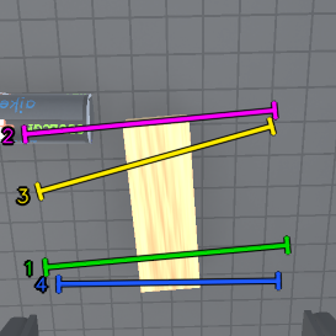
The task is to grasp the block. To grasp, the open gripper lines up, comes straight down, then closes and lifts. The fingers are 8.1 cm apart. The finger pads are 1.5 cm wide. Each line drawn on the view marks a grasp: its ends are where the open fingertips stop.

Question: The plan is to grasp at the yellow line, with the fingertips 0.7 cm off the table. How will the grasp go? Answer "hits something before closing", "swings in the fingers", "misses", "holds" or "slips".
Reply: holds
